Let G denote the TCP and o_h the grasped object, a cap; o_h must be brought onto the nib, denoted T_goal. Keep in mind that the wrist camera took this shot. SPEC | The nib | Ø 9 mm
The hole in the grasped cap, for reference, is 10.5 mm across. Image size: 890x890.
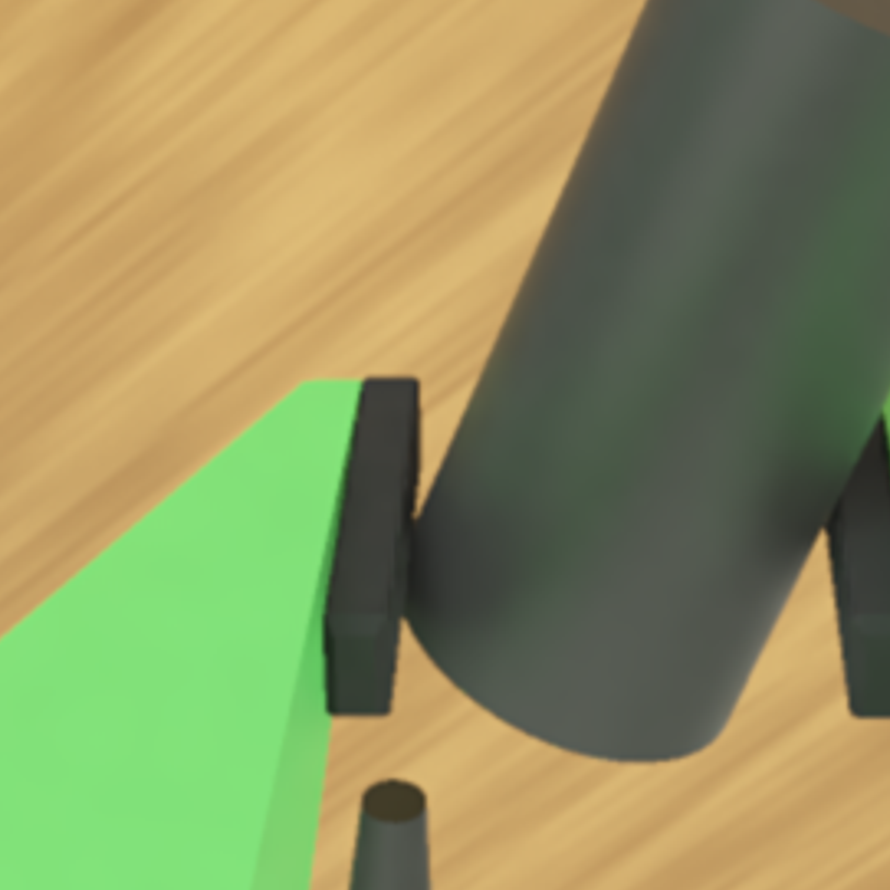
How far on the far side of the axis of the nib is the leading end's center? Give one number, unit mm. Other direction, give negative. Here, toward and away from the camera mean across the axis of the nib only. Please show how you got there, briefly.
Leading end at (561, 639), nib at (394, 800)
Gap along the axis ≈ 8.1 mm
Pushed straight on, it lands at (549, 812)
Its miss has a component of 3.0 px toward the camera
Scale that way ≈ 16.69 px/mm
Offset = 3.0 / 16.69 = 0.2 mm
Answer: -0.2

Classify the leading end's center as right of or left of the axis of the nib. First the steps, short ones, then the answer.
Leading end at (561, 639), nib at (394, 800)
Gap along the axis ≈ 8.1 mm
Pushed straight on, it lands at (549, 812)
Its miss has a component of 156.1 px right
Scale that way ≈ 24.82 px/mm
Offset = 156.1 / 24.82 = 6.3 mm
Answer: Right

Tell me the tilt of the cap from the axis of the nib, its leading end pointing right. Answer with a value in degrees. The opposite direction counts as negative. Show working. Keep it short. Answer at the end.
Leading end at (561, 639)
20 mm back along its center line: (762, 208)
If it were straight, that would be at (593, 178)
The difference has a component of 172.0 px right
At about 26.82 px/mm, that's 172.0 / 26.82 = 6.4 mm
Its tail end leans asin(6.4 / 20) = 19° that way, so its leading end points left
Answer: -19
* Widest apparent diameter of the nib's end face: 67 px
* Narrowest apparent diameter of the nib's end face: 45 px
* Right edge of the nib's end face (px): (427, 802)
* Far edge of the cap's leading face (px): (561, 538)
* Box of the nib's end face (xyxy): [360, 778, 427, 823]
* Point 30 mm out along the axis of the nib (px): (426, 120)
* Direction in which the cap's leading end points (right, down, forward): [-0.38, 0.89, 0.26]
